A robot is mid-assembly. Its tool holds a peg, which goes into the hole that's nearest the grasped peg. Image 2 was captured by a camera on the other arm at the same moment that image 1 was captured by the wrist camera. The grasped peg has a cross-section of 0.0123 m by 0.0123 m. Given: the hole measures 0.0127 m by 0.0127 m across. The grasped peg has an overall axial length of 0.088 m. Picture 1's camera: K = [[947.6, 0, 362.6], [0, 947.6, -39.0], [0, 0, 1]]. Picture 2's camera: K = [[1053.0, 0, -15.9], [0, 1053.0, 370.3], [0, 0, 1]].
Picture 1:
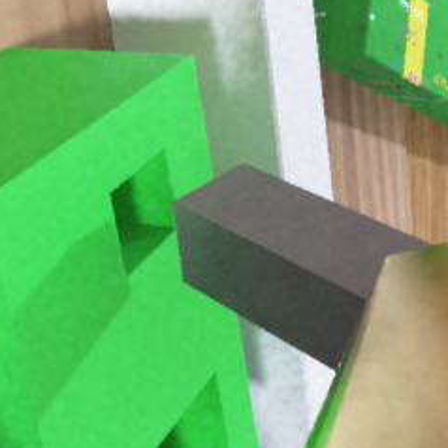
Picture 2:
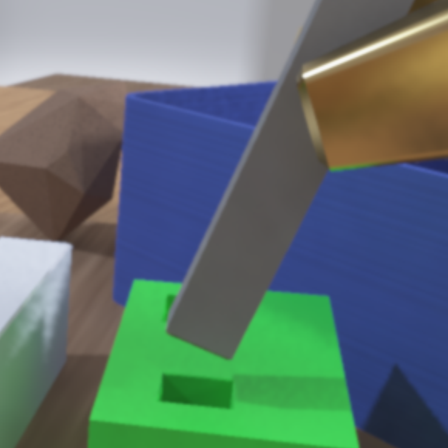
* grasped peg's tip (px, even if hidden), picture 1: [210, 219]
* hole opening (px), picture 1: [146, 211]
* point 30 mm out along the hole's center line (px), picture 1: [343, 234]
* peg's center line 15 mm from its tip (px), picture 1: [288, 258]
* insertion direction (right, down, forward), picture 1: [-0.92, 0.00, 0.39]
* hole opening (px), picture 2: [196, 390]
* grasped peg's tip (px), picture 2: [198, 337]
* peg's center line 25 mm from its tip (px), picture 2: [261, 208]
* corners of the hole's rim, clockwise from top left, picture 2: [163, 372], [233, 379], [232, 409], [158, 401]
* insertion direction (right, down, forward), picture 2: [-0.01, 0.92, 0.40]
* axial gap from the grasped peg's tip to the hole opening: 9.9 mm
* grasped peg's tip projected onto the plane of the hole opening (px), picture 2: [193, 388]
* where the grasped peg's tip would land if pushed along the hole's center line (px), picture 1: [150, 212]
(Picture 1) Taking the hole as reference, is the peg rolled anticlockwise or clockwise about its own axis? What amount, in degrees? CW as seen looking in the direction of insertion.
0.0°
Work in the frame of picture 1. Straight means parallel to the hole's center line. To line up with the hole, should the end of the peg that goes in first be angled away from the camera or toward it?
toward
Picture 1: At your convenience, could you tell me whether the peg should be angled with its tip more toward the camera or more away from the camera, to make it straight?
Toward
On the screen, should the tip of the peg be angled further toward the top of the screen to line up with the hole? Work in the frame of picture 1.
No
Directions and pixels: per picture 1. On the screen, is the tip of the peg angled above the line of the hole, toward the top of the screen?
Yes
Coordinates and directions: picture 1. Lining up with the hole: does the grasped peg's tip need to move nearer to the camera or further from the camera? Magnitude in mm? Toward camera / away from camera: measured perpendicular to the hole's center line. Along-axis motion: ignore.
0.9 mm nearer
